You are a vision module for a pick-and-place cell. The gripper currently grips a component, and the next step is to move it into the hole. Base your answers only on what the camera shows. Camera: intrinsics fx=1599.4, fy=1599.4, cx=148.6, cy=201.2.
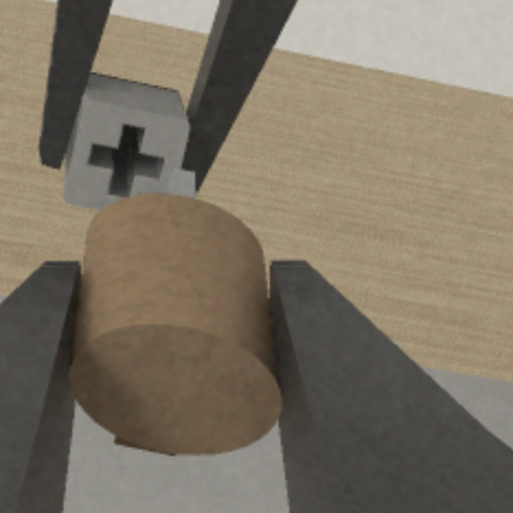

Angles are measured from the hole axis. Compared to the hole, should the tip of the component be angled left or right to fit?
Left.
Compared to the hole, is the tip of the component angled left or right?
Right.
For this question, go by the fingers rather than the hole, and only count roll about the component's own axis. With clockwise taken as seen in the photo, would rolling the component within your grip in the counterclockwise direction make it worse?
No
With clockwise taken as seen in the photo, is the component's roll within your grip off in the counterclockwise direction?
No
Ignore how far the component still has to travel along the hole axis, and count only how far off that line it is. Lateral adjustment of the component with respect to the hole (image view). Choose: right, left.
Left
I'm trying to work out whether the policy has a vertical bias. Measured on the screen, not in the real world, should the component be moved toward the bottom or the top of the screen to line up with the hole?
Top
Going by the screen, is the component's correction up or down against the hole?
The correction is up on the screen.
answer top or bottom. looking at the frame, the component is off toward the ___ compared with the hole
bottom
